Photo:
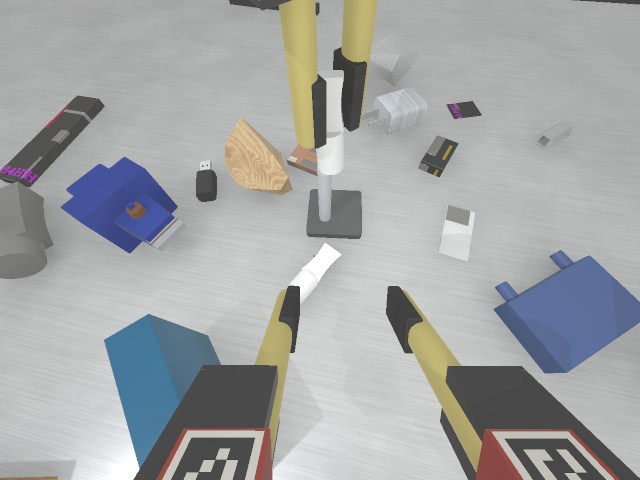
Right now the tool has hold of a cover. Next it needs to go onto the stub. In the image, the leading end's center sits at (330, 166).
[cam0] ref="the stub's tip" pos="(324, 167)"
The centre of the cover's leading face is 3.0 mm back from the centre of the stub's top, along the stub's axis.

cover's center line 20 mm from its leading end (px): (329, 135)
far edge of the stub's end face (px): (324, 161)
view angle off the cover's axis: 46°
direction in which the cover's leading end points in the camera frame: [0.08, 0.51, 0.85]
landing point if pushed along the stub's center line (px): (330, 169)
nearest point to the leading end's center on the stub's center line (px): (324, 163)

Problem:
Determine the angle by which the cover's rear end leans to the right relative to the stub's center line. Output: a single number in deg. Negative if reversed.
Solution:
-3

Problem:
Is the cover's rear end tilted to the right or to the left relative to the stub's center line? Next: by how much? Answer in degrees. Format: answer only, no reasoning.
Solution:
3° left

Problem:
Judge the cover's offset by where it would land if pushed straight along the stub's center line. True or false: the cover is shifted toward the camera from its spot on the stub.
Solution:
True

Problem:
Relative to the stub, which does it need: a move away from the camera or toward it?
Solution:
away

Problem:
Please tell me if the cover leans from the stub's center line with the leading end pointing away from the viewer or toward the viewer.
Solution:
toward

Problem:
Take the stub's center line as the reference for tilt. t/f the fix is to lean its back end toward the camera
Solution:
true
